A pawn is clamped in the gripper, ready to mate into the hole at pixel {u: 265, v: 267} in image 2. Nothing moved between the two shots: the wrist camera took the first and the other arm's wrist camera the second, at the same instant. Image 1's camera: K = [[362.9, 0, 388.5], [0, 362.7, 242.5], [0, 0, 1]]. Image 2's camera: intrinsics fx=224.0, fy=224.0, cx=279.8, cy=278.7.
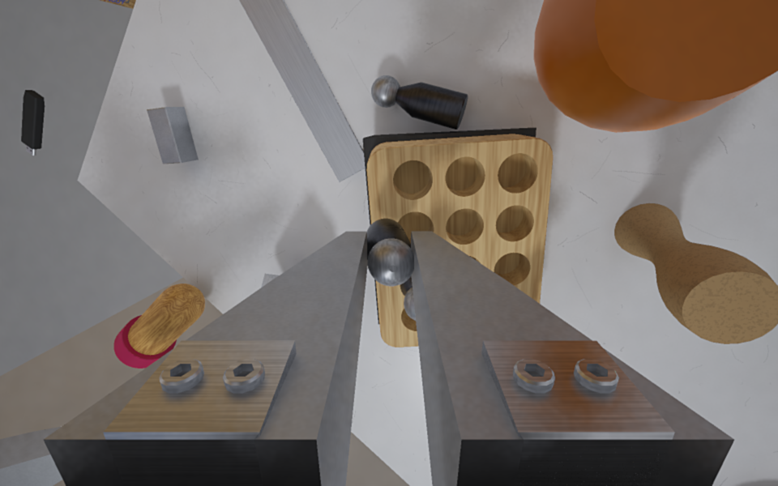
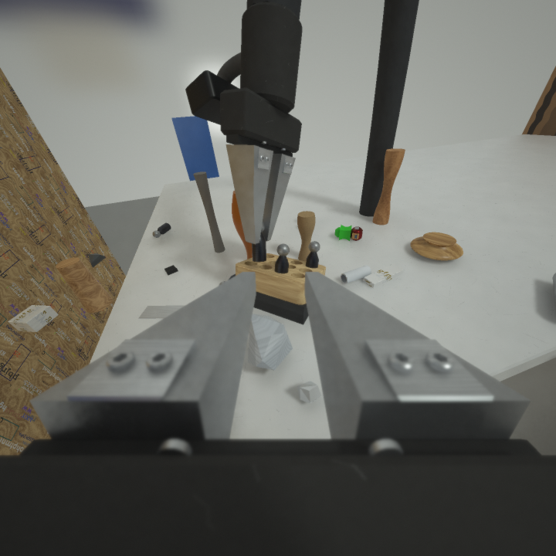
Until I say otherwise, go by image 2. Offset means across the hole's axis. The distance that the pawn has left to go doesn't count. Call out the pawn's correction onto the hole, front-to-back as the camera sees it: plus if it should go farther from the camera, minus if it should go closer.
+10.8 mm
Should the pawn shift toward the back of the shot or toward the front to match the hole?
Toward the back
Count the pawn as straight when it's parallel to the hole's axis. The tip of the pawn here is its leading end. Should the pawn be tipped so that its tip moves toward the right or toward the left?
Its tip should move toward the left.
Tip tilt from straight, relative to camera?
6.7° toward the camera.
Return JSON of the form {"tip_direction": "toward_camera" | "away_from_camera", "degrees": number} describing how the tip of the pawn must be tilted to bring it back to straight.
{"tip_direction": "away_from_camera", "degrees": 6.7}
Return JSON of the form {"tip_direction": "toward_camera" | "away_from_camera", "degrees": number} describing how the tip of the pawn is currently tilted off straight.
{"tip_direction": "toward_camera", "degrees": 6.7}
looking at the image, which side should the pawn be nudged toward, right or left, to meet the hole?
right
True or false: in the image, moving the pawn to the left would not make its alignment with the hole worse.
False
